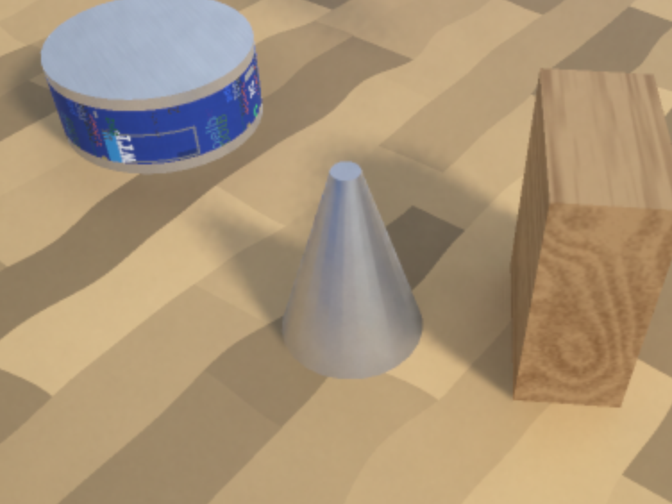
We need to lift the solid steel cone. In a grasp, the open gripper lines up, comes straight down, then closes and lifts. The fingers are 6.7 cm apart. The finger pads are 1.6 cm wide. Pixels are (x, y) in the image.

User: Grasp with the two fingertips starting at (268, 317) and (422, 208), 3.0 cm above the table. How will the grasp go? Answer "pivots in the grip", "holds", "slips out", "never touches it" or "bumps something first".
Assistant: holds
